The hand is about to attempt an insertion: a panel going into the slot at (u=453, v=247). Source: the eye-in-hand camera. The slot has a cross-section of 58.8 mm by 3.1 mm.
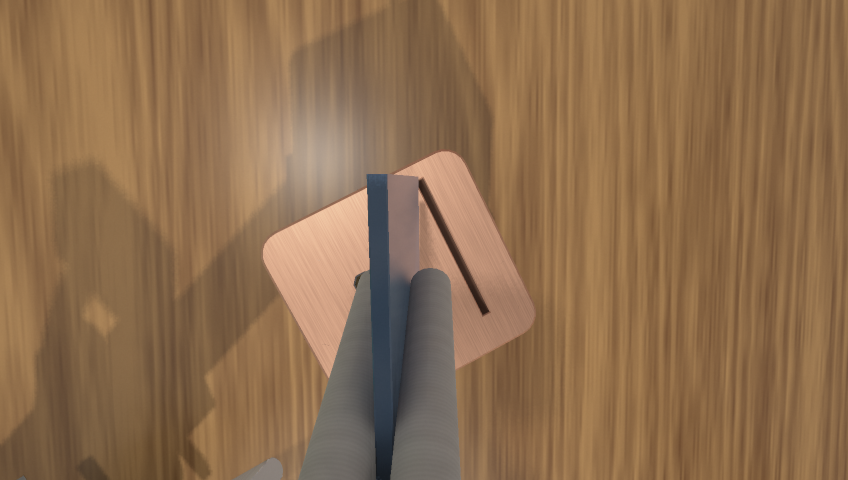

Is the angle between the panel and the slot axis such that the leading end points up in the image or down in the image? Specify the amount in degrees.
6 degrees up
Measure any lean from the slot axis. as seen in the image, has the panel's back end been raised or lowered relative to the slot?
it's been lowered.
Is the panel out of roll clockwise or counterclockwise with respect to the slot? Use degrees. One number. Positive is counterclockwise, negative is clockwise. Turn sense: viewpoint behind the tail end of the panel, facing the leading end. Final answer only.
-26
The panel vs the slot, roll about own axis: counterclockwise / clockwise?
clockwise
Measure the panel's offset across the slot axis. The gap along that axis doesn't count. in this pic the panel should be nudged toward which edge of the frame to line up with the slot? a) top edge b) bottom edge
a
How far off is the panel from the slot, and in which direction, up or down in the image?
4.8 mm down
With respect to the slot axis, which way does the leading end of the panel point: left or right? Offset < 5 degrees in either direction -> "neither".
right
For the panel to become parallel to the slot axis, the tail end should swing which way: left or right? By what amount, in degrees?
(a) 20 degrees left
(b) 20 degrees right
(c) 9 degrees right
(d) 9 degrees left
c
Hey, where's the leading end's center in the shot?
(415, 267)
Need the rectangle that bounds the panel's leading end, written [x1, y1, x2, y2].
[410, 176, 420, 352]
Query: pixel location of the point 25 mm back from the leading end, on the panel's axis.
(410, 287)
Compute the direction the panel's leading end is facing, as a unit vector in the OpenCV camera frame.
[0.04, -0.17, 0.99]
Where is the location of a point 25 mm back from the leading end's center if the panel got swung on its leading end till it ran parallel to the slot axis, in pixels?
(425, 277)
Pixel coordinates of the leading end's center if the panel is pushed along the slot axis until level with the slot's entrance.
(408, 260)
